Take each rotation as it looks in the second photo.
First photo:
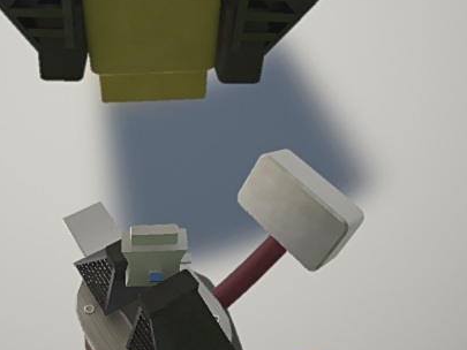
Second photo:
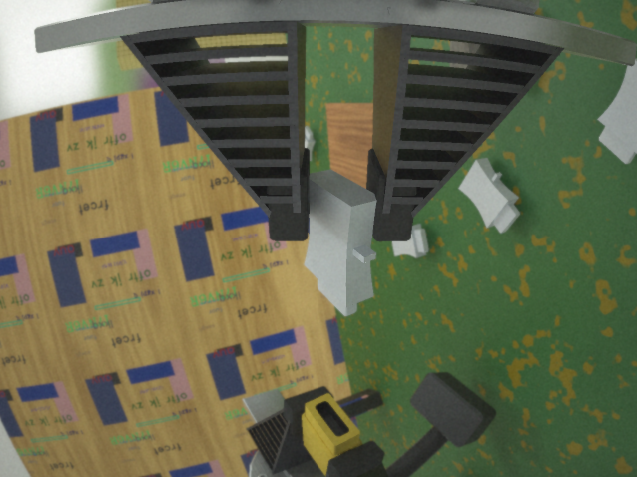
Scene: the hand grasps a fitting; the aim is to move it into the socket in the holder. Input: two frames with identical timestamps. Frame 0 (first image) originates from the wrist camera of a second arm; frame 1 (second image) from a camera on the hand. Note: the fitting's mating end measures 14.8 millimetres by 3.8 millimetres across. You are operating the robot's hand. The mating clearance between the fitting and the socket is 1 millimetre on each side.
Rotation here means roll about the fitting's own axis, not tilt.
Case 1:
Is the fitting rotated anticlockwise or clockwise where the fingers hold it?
Anticlockwise
